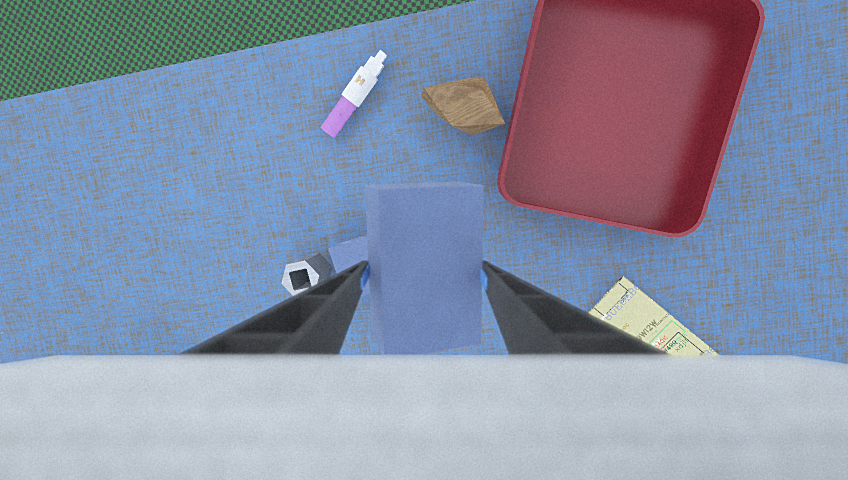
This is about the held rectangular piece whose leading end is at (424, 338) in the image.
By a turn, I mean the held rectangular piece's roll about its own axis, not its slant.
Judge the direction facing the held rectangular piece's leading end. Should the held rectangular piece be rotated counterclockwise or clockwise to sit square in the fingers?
Counterclockwise
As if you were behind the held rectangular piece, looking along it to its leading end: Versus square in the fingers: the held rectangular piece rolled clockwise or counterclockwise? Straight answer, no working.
Counterclockwise
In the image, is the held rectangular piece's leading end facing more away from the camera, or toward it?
Away
